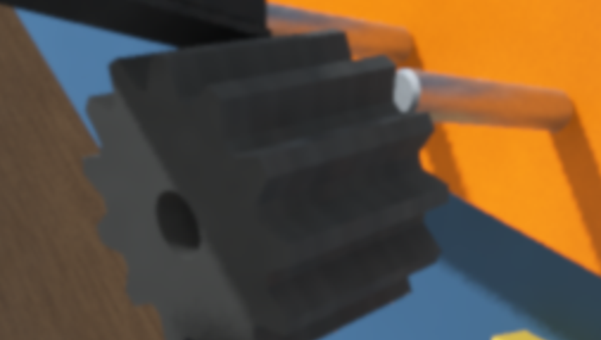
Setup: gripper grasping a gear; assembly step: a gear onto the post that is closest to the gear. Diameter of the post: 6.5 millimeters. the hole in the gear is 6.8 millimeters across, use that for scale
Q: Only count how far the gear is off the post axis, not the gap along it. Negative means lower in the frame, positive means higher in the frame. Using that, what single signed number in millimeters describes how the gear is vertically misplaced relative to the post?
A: -10.0 mm
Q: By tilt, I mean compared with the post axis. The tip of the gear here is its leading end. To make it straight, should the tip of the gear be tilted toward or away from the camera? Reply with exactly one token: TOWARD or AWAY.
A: TOWARD
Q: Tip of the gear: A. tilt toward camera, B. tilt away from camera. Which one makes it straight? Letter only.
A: A
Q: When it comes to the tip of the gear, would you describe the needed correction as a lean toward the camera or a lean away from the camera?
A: Toward
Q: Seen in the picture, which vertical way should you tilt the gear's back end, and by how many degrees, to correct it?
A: Up, 13°
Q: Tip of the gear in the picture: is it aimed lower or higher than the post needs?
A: higher
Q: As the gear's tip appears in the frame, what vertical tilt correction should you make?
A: Tip tilted down
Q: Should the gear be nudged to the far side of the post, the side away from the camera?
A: Yes
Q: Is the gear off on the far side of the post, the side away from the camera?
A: No
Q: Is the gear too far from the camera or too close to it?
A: Too close to the camera, by 7.6 mm.
